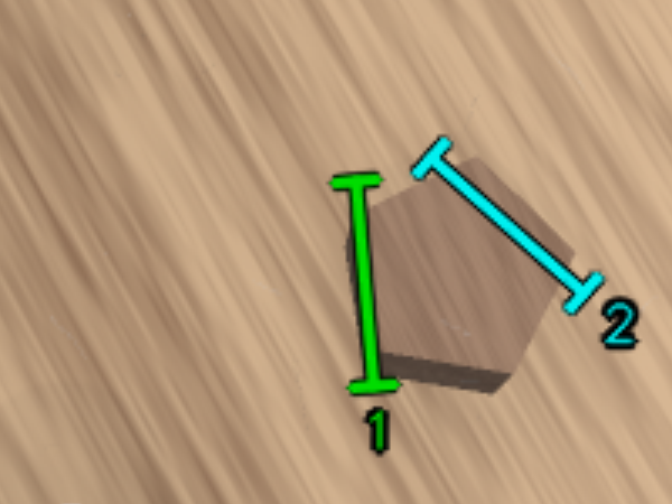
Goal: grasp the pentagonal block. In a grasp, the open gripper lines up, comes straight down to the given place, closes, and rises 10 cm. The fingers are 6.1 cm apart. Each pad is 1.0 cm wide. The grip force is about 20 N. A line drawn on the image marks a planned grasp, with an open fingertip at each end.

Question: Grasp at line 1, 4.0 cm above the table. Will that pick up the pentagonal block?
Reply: Yes
